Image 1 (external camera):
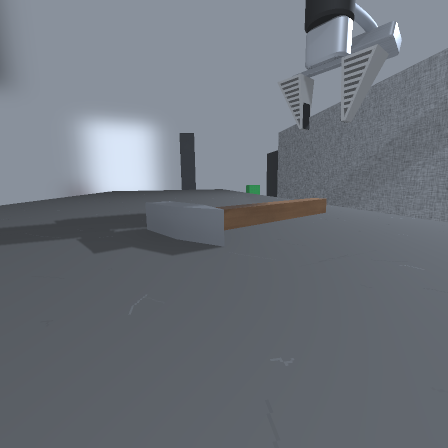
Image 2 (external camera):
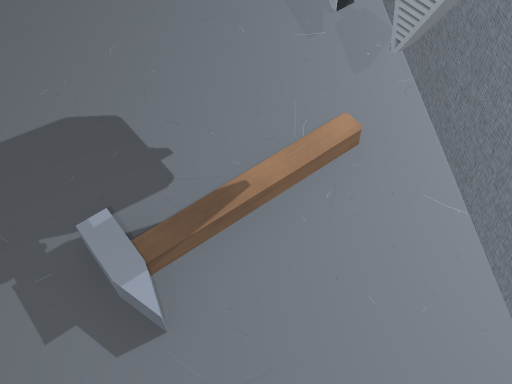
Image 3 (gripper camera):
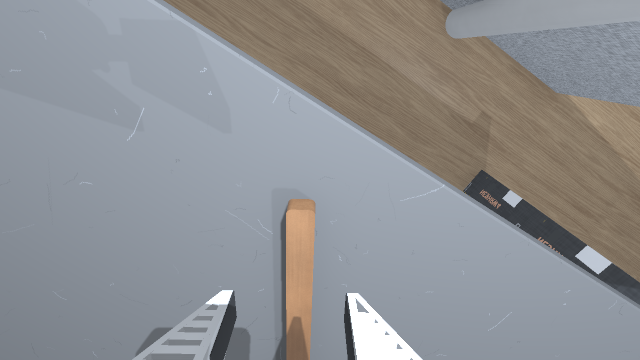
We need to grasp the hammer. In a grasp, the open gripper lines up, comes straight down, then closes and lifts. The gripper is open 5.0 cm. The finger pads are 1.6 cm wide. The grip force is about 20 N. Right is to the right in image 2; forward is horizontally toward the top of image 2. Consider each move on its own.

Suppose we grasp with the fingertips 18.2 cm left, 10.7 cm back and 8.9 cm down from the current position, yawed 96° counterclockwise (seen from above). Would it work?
Yes.

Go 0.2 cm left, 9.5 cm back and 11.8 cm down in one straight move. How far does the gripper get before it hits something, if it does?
About 14.1 cm
